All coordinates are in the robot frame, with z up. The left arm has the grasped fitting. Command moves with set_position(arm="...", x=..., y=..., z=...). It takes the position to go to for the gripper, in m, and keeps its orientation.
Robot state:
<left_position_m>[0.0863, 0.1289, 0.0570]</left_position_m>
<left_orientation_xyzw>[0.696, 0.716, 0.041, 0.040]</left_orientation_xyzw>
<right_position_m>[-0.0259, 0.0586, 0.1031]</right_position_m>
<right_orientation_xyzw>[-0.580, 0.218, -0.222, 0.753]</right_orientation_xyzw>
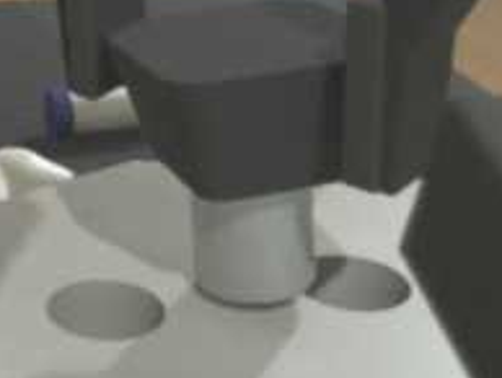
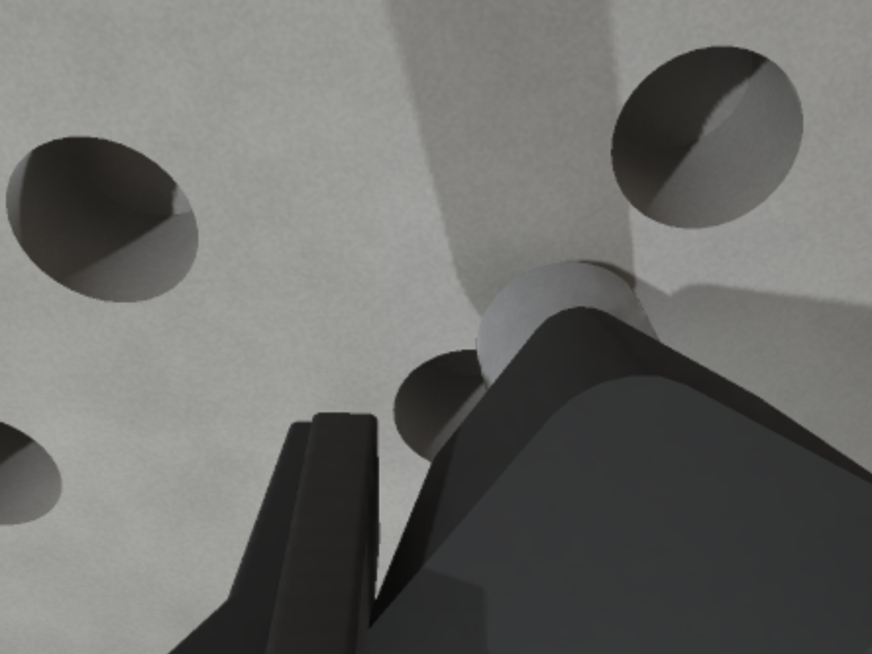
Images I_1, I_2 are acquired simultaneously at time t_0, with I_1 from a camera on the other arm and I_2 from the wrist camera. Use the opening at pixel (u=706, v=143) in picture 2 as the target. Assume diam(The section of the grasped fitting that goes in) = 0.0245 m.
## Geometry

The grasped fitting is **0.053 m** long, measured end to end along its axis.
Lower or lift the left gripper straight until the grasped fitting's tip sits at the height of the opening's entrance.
set_position(arm="left", x=0.0863, y=0.1289, z=0.0540)

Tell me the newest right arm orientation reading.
[-0.580, 0.218, -0.222, 0.753]

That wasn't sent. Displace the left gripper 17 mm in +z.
set_position(arm="left", x=0.0863, y=0.1289, z=0.0740)
